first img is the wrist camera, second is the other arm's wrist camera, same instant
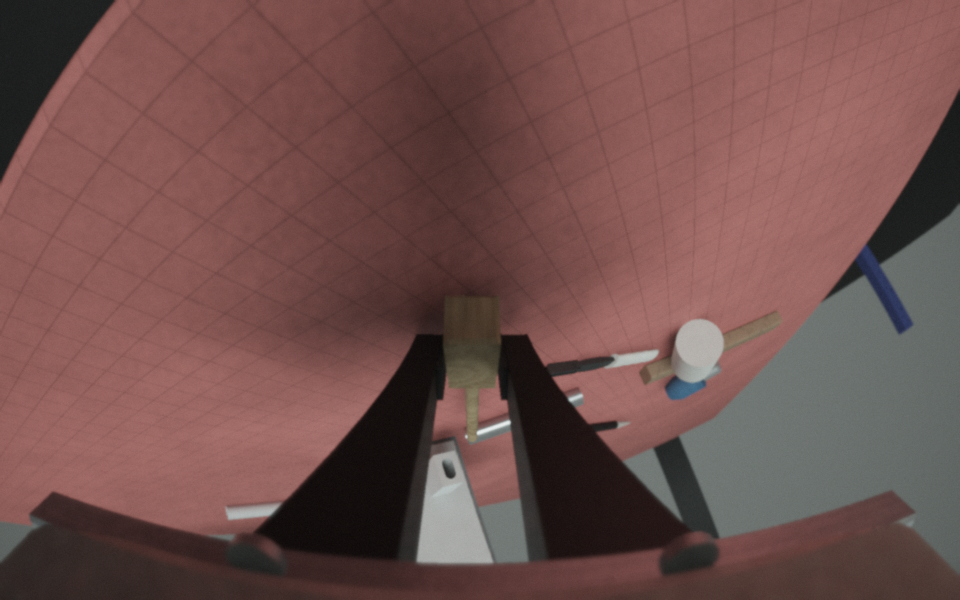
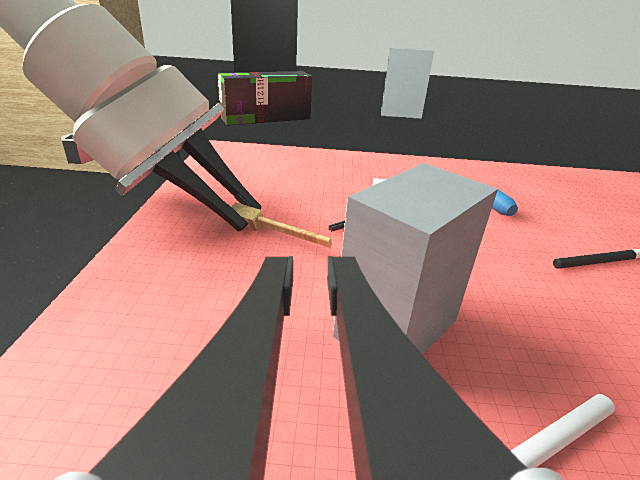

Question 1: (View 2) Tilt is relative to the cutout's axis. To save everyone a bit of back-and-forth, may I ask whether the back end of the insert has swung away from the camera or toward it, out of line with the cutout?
Toward
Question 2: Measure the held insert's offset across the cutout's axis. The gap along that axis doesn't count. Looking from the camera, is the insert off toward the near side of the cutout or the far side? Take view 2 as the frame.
Far side
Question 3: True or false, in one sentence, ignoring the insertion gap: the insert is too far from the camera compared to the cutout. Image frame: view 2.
True, it is too far from the camera.
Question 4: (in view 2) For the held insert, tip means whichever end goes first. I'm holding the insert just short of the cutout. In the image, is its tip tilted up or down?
Up
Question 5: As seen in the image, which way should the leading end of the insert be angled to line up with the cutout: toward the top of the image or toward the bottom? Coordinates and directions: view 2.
bottom
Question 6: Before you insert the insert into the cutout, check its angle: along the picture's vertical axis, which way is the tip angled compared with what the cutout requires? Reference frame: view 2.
Up
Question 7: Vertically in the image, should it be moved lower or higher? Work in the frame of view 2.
Higher
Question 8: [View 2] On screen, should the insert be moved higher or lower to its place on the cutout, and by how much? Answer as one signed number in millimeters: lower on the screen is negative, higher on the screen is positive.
+1.6 mm
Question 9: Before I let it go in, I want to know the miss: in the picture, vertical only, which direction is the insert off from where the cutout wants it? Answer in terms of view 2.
Down
